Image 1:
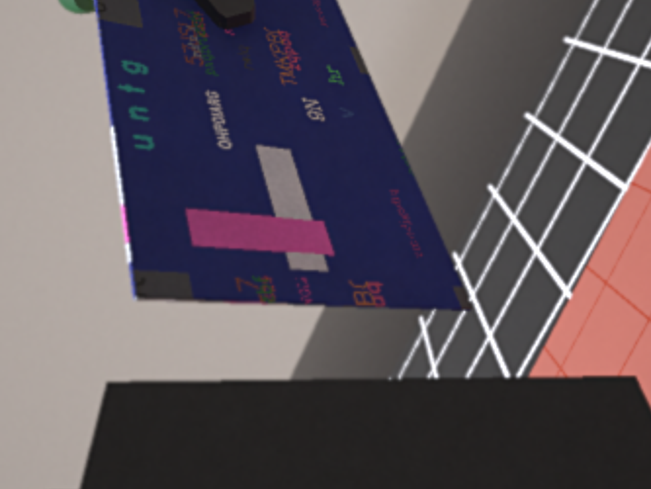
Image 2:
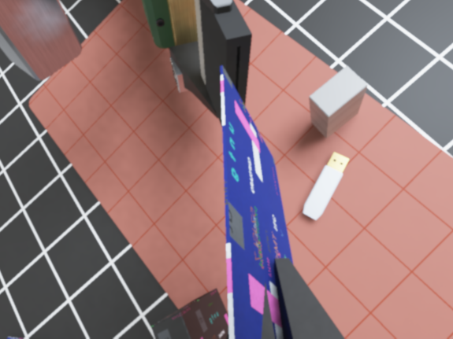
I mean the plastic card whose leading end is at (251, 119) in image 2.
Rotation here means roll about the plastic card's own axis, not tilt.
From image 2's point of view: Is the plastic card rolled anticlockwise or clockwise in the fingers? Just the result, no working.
Anticlockwise
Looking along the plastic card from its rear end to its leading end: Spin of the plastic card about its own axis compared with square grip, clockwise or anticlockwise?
Anticlockwise
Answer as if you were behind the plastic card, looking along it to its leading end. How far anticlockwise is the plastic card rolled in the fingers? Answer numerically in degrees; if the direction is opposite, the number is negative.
+23
